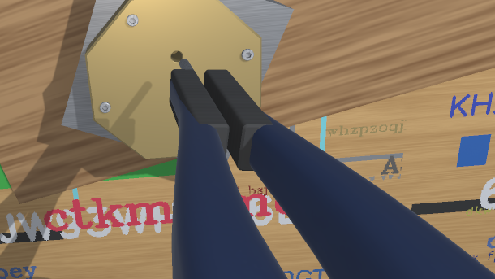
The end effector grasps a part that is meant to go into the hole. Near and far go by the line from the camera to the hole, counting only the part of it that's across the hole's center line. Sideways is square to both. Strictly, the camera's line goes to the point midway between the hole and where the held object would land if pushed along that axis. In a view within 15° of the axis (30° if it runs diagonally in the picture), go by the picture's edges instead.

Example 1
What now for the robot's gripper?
Tilt the part's rear end 2° closer to the camera, pivoting on its leading end. Move the part 2 mm left and 3 mm farther from the camera. Then push it straight in.
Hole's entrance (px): [176, 56]
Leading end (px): [183, 63]
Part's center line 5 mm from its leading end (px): [186, 67]
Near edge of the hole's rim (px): [174, 51]
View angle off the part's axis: 20°
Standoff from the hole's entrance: 21 mm
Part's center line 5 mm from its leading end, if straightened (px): [185, 67]
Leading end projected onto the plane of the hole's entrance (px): [177, 49]
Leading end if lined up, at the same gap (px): [182, 71]
